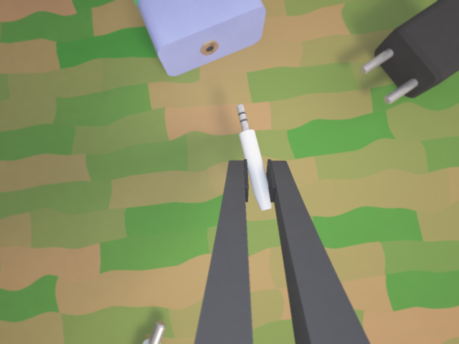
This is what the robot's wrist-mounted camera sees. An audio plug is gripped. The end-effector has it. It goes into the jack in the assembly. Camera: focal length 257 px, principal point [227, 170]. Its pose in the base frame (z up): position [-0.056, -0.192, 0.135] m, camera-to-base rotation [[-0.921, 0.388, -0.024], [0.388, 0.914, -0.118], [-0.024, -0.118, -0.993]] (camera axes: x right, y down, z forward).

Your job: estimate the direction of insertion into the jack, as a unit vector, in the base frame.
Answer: [0.00, -1.00, 0.00]
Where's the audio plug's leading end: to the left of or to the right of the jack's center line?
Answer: Right
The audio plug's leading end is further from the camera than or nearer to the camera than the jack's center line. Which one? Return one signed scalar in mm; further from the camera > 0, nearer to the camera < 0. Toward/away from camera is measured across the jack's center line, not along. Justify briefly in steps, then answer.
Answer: Leading end at [239, 105], jack at [209, 49]
Gap along the axis ≈ 34.8 mm
Pushed straight in, it lands at [211, 41]
Its miss has a component of 6.0 px nearer to the camera
Scale that way ≈ 1.18 px/mm
Offset = 6.0 / 1.18 = 5.1 mm
=> -5.1
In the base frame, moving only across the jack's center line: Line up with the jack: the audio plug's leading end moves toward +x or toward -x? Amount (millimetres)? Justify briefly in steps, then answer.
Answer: Move to the right ≈ -2.1 mm, along [-0.99, 0.00, 0.16]
Move further from the camera ≈ 5.1 mm, along [-0.16, 0.00, -0.99]
x: -2.1 × -0.99 + 5.1 × -0.16 = 1.3 mm
=> +x, 1.3 mm
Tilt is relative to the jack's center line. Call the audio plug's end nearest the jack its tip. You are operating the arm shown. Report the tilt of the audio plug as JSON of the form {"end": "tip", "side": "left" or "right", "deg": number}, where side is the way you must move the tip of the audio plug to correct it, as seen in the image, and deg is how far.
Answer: {"end": "tip", "side": "left", "deg": 9}
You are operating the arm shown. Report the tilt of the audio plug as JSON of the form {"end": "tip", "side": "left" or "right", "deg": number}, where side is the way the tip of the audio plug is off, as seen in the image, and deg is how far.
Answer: {"end": "tip", "side": "right", "deg": 9}
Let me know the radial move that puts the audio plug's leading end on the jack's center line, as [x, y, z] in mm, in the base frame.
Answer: [1.3, 0.0, -5.4]
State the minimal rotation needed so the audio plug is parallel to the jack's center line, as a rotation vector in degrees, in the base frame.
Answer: [-4, 0, 10]
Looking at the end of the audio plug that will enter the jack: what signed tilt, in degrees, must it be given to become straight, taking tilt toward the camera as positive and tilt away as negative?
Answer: 6°
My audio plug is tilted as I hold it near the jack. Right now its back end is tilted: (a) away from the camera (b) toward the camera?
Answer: b
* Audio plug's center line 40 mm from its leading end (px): [260, 188]
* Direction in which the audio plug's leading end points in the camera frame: [-0.22, -0.96, 0.19]
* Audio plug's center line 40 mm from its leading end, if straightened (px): [274, 184]
